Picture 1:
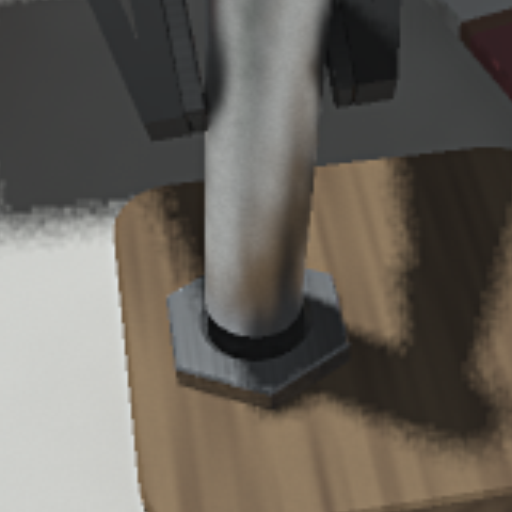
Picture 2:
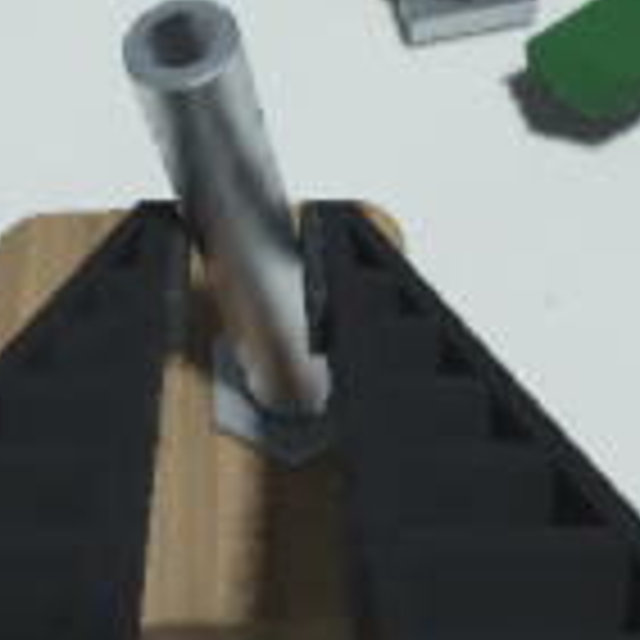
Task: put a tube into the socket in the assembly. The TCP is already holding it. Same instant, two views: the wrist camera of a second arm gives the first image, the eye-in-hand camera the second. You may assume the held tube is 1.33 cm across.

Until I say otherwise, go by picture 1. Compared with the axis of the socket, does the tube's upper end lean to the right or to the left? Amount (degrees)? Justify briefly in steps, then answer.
Tip at [253, 299]
30 mm back along its center line: [262, 127]
If it were straight, that would be at [233, 117]
The difference has a component of 27.1 px to the right
At about 8.58 px/mm, that's 27.1 / 8.58 = 3.2 mm
Its upper end leans asin(3.2 / 30) = 6° that way, so its tip points to the left
Final answer: Right, 6°
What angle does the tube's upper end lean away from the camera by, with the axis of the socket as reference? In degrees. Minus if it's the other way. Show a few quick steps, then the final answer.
Tip at [253, 299]
30 mm back along its center line: [262, 127]
If it were straight, that would be at [233, 117]
The difference has a component of 10.7 px nearer to the camera
At about 5.48 px/mm, that's 10.7 / 5.48 = 2.0 mm
Its upper end leans asin(2.0 / 30) = 4° that way, so its tip points further from the camera
Final answer: -4
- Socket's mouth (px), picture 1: [256, 318]
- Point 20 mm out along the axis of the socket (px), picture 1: [244, 207]
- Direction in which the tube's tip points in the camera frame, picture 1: [-0.12, 0.52, 0.84]
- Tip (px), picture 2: [292, 374]
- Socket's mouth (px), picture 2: [292, 375]
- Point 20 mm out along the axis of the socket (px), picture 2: [285, 317]
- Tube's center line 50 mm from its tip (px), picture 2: [228, 186]
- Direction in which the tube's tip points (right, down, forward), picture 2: [0.18, 0.62, 0.76]
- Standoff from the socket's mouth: 2.8 mm
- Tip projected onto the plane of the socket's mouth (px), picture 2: [293, 381]
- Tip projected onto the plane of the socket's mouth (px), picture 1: [255, 313]
